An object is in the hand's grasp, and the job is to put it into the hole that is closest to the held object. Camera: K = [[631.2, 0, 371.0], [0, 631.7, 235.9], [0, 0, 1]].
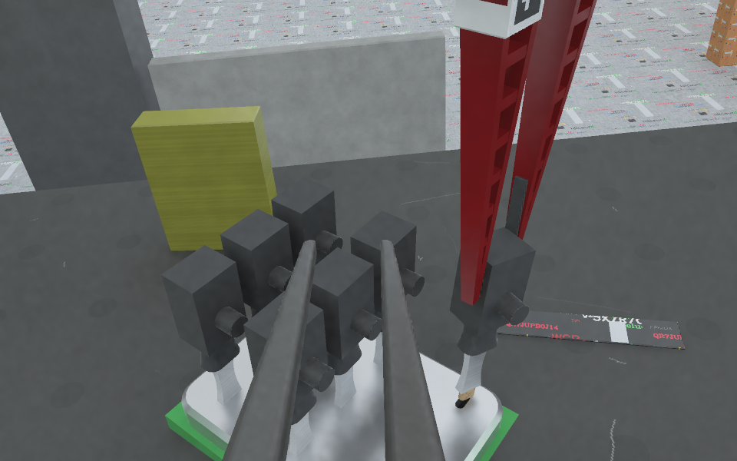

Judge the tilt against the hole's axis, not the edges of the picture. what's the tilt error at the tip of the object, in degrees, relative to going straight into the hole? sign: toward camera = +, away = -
+5°
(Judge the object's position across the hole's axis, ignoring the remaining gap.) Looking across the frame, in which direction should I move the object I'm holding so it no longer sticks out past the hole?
To the left.
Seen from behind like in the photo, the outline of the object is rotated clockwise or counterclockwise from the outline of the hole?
clockwise
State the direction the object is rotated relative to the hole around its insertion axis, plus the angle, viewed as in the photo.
clockwise, 22°
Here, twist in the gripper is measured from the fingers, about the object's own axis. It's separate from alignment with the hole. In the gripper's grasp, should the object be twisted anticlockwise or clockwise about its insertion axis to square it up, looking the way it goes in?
Anticlockwise
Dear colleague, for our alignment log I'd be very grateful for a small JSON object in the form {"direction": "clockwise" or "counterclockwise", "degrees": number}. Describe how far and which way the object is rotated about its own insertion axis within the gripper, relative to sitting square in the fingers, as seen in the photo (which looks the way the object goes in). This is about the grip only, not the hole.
{"direction": "clockwise", "degrees": 22}
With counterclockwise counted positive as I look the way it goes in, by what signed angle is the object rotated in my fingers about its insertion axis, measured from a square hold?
-22°
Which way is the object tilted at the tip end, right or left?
Left
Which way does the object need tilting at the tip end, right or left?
Right
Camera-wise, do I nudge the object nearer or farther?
nearer
